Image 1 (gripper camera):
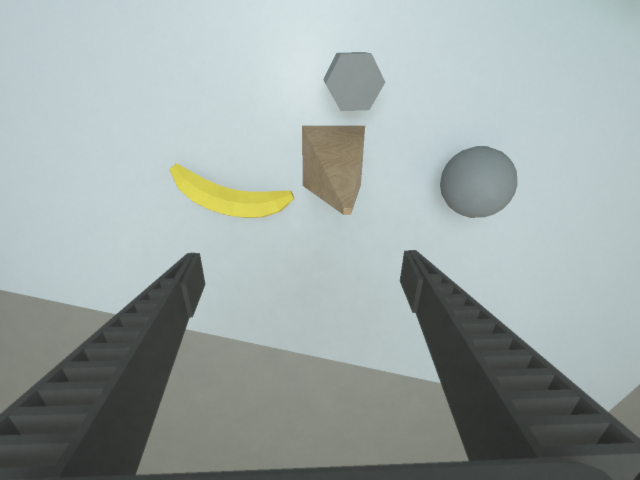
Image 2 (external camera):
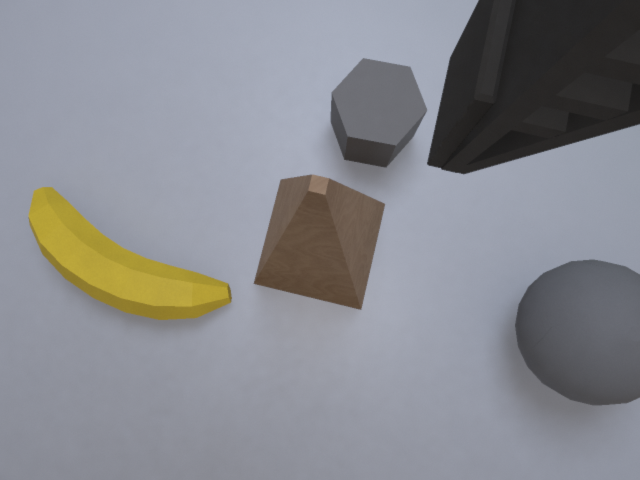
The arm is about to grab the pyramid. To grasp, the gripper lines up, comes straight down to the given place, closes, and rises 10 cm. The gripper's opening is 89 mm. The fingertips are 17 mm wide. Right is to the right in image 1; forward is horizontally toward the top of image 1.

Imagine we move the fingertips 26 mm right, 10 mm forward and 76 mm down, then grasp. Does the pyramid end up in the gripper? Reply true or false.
true
